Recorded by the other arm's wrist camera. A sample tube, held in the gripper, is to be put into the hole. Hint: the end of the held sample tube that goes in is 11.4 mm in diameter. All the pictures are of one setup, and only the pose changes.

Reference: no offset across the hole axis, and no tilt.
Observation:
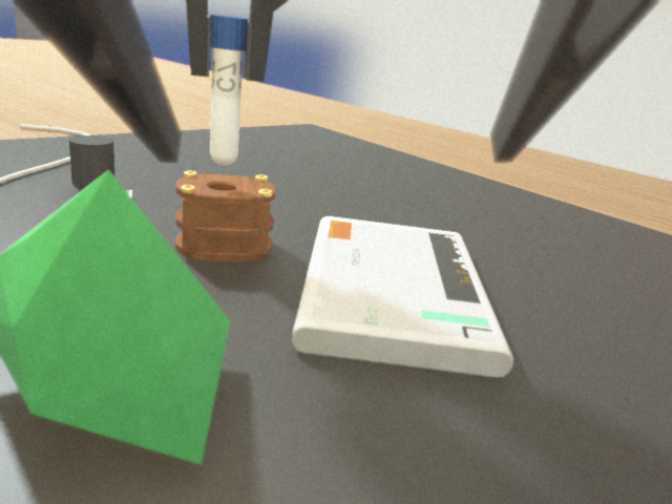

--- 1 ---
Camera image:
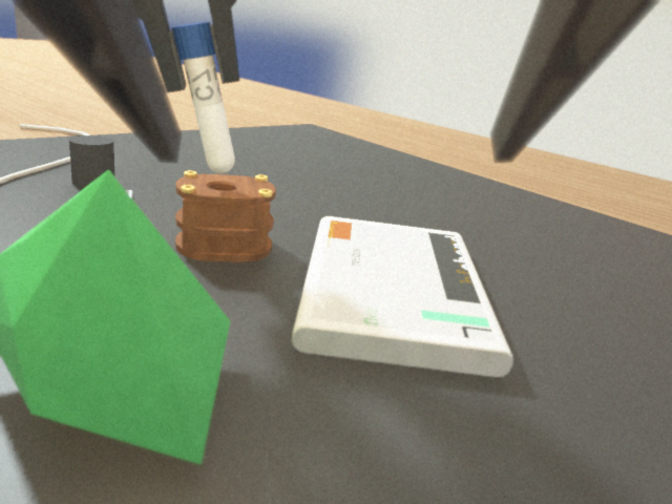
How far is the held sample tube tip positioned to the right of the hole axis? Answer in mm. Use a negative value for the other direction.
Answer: 0

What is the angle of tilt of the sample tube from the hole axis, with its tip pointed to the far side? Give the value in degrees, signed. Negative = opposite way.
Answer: 0

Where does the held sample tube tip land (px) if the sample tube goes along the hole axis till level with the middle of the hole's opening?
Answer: (222, 187)

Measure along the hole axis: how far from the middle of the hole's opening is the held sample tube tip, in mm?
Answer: 7 mm

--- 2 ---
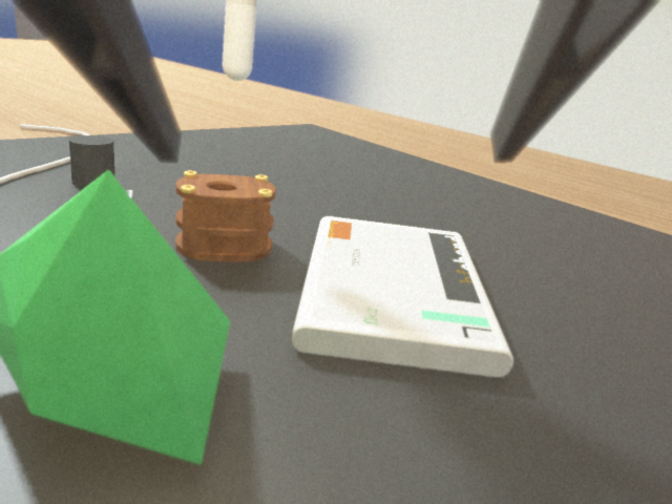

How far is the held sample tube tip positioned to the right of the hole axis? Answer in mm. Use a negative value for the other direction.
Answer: 4

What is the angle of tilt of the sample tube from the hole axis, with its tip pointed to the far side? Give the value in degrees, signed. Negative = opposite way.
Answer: 0

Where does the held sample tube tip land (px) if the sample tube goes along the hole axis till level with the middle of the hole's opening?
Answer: (231, 184)

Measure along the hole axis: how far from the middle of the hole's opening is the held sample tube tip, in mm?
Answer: 43 mm

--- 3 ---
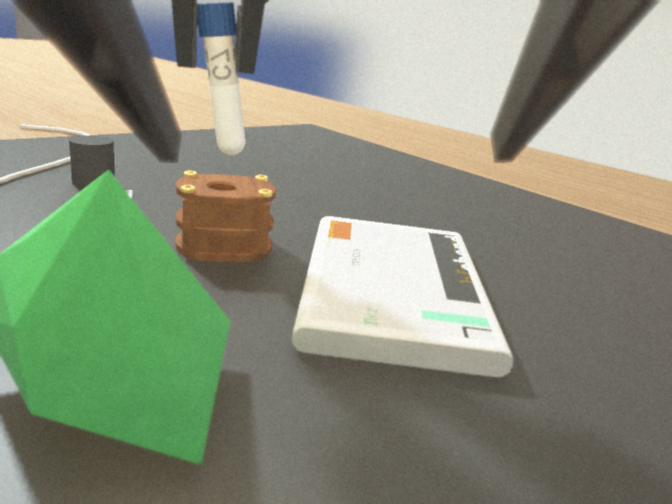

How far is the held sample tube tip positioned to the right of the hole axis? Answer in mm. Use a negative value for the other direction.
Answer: 4

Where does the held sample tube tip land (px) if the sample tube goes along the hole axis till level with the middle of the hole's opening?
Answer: (231, 186)

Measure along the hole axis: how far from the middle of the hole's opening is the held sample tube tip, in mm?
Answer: 14 mm

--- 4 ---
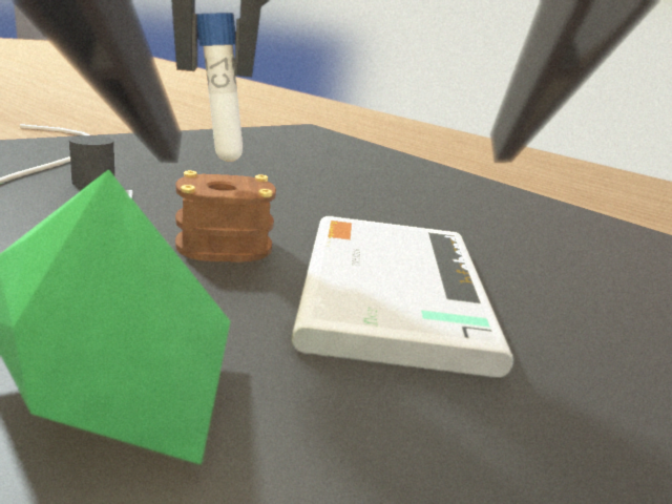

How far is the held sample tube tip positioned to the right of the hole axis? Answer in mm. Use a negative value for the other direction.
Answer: 3

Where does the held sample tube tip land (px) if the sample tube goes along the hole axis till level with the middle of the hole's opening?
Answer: (229, 184)

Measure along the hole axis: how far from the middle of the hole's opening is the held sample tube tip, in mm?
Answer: 10 mm
